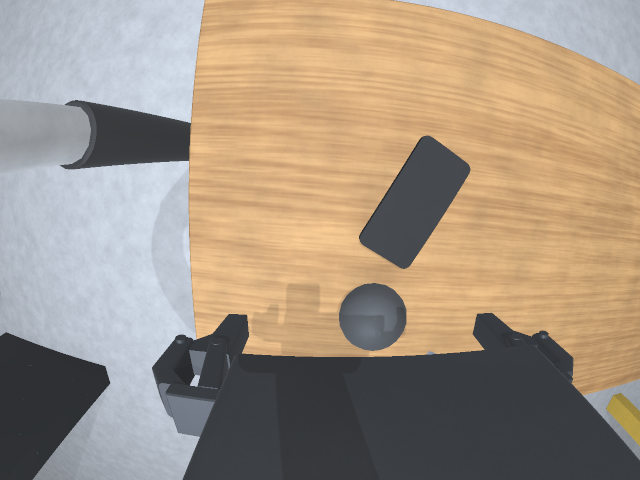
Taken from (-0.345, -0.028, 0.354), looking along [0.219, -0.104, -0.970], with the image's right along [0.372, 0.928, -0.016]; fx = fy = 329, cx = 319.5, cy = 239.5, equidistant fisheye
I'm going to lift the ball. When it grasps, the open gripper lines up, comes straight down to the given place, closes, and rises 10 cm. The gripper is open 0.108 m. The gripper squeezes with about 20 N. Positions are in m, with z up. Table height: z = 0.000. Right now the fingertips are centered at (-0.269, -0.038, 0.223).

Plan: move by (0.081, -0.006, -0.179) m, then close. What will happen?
It's held firmly, and lifts cleanly.

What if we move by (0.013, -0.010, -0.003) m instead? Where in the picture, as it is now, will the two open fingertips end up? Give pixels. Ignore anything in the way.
(244, 350) and (458, 349)

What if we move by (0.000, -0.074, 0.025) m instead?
(113, 385) and (334, 411)
